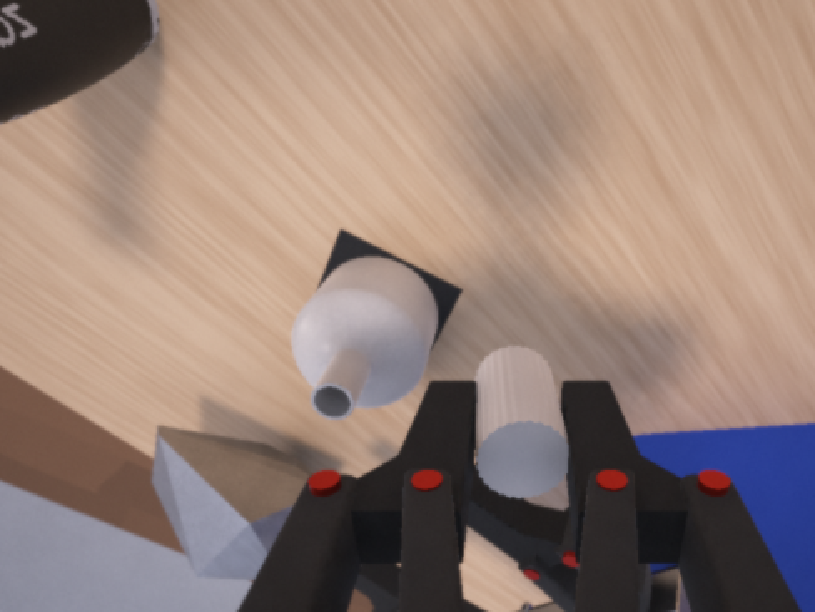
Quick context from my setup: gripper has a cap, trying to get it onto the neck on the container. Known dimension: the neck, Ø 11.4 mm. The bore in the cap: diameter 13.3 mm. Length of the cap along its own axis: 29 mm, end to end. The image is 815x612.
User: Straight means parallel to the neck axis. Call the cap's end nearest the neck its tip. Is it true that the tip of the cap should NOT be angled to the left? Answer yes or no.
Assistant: yes
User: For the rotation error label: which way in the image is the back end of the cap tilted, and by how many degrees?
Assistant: Right, 4°
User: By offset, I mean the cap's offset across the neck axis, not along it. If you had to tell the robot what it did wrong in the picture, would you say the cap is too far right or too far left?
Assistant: I'd say it's too far right.
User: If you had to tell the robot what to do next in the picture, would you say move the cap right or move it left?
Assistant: I'd say move it left.
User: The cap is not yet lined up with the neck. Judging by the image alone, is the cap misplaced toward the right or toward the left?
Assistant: Toward the right
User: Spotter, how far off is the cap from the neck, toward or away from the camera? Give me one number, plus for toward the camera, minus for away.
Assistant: +31 mm
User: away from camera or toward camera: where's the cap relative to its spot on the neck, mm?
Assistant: toward camera, 31 mm
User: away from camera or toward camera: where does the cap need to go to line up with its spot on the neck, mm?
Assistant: away from camera, 31 mm
